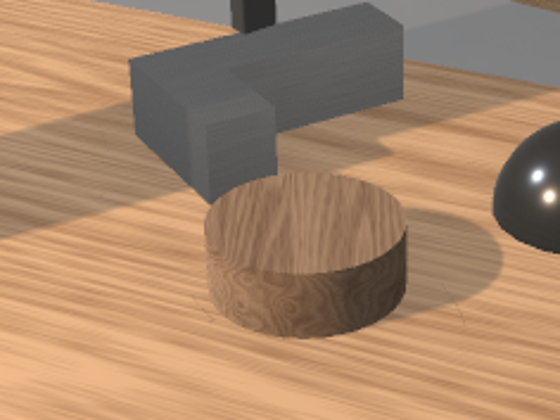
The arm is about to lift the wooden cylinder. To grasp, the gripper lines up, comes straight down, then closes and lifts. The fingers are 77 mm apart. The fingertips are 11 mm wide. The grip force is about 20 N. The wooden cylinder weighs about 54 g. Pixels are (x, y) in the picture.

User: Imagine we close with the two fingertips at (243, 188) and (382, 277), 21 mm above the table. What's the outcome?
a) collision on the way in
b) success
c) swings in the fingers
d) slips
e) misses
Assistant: b
